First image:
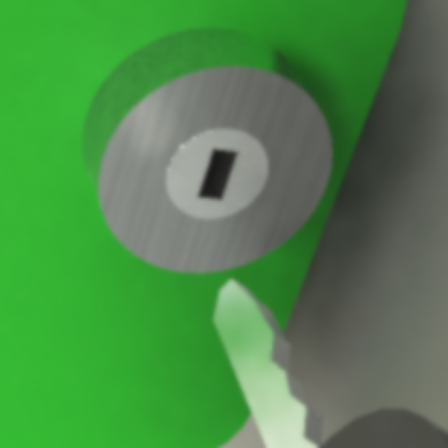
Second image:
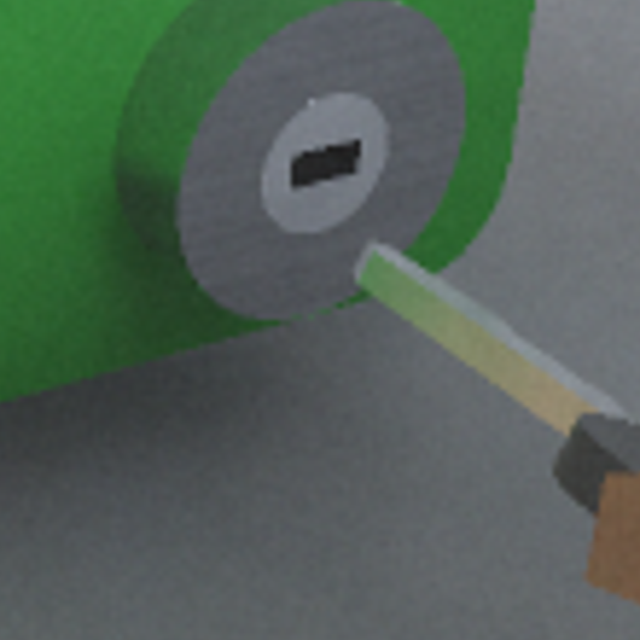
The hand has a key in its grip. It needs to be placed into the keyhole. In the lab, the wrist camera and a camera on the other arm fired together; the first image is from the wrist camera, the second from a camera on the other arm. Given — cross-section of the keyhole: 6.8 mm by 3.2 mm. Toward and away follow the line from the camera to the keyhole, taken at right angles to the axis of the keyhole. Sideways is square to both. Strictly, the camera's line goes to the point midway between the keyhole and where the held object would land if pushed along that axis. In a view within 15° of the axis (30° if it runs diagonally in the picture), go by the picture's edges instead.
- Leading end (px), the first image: x=234, y=290
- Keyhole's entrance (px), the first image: x=217, y=174
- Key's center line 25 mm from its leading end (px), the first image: x=299, y=437
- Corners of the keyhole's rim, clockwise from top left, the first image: x=213, y=147, x=238, y=151, x=222, y=200, x=196, y=197
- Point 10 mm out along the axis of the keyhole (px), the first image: x=241, y=221
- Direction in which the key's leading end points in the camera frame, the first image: [-0.29, -0.61, 0.74]
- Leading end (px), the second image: x=369, y=258
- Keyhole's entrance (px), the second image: x=325, y=164
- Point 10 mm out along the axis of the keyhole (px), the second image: x=400, y=217
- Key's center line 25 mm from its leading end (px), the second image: x=590, y=416
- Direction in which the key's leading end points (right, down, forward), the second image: [-0.49, -0.47, 0.73]
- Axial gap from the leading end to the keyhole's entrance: 14.4 mm
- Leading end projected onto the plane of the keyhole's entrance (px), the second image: x=260, y=178
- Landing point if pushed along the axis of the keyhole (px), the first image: x=201, y=219
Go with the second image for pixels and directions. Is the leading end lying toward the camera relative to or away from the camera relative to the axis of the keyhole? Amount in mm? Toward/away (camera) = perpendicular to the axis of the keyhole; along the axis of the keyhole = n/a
Toward, 5.0 mm
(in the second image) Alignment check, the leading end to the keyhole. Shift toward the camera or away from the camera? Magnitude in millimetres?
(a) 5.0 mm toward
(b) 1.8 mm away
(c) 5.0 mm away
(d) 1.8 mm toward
c
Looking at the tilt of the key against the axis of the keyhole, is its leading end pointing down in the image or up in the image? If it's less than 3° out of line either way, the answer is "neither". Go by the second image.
neither
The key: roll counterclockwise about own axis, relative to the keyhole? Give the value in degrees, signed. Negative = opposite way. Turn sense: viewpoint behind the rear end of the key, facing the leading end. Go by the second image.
-28
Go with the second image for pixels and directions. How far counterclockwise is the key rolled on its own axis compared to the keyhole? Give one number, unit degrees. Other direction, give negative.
-28
